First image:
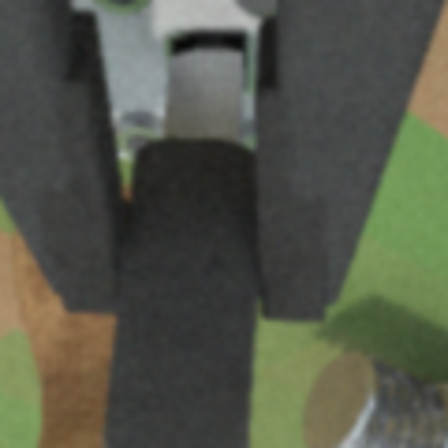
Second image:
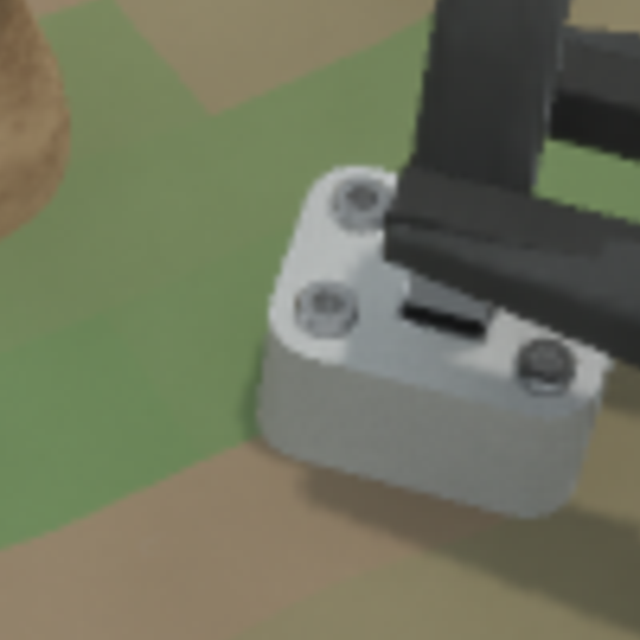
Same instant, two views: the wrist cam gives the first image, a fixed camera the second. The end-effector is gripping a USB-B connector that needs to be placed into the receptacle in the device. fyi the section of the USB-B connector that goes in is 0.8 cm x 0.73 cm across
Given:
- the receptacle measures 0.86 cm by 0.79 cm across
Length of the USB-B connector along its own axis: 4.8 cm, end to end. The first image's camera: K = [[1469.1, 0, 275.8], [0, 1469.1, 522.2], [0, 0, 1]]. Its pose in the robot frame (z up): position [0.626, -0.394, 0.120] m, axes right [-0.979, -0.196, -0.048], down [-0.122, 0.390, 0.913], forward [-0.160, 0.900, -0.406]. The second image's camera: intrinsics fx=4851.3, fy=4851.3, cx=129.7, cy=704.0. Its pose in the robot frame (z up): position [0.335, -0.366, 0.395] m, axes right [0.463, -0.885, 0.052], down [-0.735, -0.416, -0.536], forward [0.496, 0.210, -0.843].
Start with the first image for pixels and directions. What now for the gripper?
It's lined up and straight, so guide it straight in.
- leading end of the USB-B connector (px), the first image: [207, 76]
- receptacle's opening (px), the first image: [209, 61]
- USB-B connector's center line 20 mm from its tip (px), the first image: [193, 242]
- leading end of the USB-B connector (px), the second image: [453, 285]
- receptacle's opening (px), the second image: [450, 297]
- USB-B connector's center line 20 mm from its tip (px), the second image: [476, 156]
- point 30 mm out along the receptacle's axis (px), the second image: [485, 102]
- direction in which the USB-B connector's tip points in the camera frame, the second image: [-0.05, 0.54, 0.84]
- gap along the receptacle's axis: 2 mm
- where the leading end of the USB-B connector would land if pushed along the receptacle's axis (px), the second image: [451, 298]
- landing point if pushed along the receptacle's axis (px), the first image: [209, 60]
